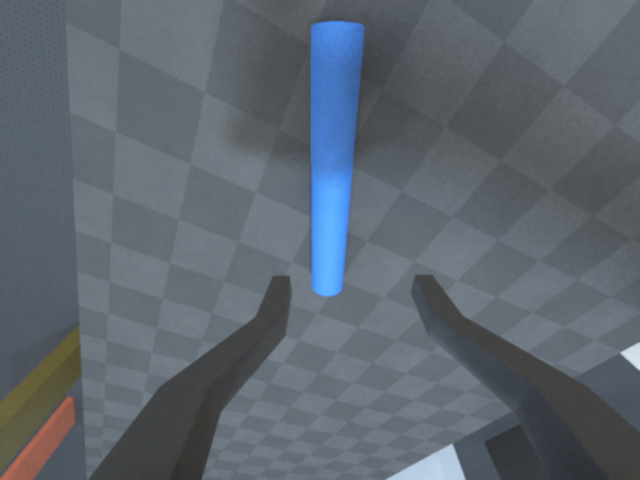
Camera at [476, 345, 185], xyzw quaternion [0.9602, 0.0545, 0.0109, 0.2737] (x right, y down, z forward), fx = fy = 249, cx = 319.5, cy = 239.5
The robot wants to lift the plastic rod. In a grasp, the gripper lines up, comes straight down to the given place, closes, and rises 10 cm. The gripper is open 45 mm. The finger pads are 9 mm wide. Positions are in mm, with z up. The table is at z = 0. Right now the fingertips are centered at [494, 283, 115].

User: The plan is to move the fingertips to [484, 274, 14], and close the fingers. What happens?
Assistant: It's held firmly, and lifts cleanly.

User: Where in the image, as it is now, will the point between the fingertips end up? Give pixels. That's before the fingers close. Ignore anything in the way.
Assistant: [322, 200]

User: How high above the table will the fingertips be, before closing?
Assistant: 14 mm

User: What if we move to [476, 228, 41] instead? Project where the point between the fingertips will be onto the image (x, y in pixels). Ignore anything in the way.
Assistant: [304, 270]

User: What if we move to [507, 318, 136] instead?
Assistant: [442, 238]

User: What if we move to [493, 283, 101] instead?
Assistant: [346, 261]

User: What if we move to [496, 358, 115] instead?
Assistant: [421, 24]
